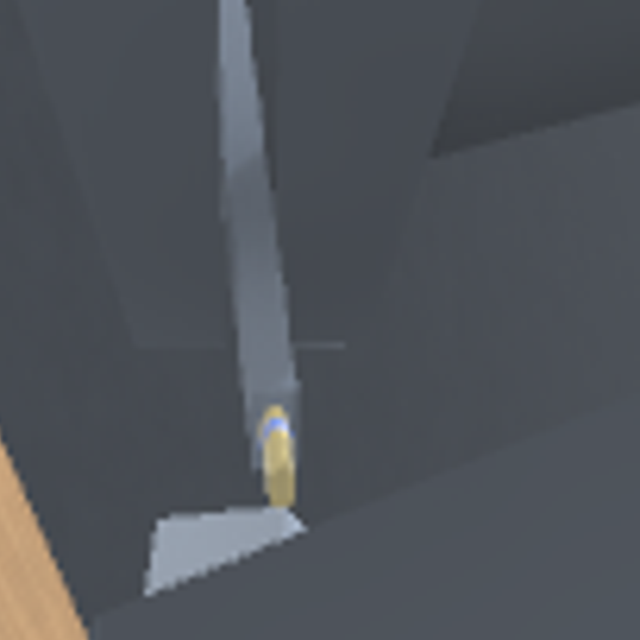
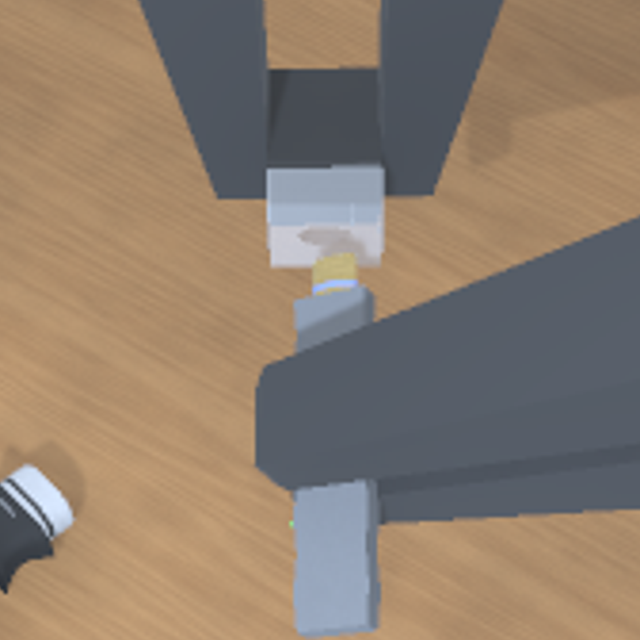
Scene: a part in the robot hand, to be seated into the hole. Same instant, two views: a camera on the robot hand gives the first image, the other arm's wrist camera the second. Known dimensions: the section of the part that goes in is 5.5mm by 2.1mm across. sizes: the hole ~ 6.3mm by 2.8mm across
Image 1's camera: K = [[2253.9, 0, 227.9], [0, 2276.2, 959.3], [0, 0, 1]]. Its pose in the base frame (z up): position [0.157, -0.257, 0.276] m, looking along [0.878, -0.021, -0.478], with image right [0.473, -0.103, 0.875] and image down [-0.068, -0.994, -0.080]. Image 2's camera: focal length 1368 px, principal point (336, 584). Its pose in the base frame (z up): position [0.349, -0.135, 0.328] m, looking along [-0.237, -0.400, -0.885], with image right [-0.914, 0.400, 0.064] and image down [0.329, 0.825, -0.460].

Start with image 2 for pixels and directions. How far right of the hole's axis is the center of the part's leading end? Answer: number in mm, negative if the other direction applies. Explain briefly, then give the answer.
Tip at (334, 259), hole at (325, 236)
Gap along the axis ≈ 4.9 mm
Pushed straight in, it lands at (333, 228)
Its miss has a component of 8.4 px right
Scale that way ≈ 8.58 px/mm
Offset = 8.4 / 8.58 = 1.0 mm
=> 1.0
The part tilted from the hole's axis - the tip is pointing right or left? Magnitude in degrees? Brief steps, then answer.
Tip at (334, 259)
30 mm back along its center line: (336, 510)
If it were straight, that would be at (338, 476)
The difference has a component of 2.6 px left
At about 9.45 px/mm, that's 2.6 / 9.45 = 0.3 mm
Its tail end leans asin(0.3 / 30) = 1° that way, so its tip points right
=> 1 degree right
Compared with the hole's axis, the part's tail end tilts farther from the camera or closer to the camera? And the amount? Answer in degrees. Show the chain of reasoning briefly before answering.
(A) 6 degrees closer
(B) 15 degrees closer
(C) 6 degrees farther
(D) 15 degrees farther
If it were straight, the part would be seen about 46° from end-on
It's seen about 61° from end-on
Its tail end leans 61 - 46 = 15° farther from the camera, so its tip points closer to the camera
=> D
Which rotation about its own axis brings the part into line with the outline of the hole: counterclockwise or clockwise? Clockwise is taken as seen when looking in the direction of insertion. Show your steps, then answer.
Across its tip, its midline runs from (313, 264) to (355, 254)
Matched to the hole, that would run from (311, 259) to (357, 259)
So it's rolled about 24° counterclockwise
=> clockwise
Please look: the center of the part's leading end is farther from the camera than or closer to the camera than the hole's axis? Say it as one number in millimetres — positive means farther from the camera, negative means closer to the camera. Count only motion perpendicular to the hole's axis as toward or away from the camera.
-1.3
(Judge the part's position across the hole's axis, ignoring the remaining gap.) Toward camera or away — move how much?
1.3 mm away from the camera.
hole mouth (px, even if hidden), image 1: (261, 559)
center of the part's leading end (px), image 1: (282, 488)
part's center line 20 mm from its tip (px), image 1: (253, 263)
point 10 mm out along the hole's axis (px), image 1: (280, 433)
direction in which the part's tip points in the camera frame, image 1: [0.10, 0.91, -0.41]
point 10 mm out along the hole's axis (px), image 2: (326, 301)
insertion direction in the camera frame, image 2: [-0.01, -0.86, 0.51]
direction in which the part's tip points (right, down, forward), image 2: [-0.01, -0.96, 0.27]
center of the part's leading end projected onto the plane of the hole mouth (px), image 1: (272, 551)
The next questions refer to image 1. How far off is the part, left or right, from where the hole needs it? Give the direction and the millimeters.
0.7 mm right
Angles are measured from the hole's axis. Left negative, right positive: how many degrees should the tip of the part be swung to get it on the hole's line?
-13°
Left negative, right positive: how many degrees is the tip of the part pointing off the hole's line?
13°
